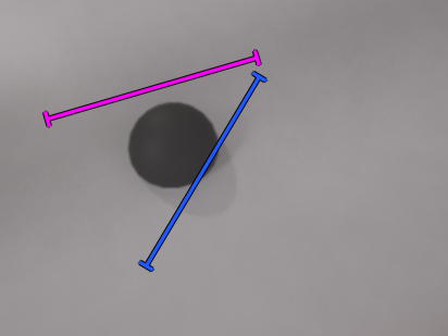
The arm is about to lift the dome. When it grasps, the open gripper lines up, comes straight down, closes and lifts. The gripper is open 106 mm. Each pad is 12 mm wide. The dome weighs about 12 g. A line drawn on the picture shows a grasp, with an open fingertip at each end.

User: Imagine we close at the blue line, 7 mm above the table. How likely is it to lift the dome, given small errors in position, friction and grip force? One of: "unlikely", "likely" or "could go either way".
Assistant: unlikely
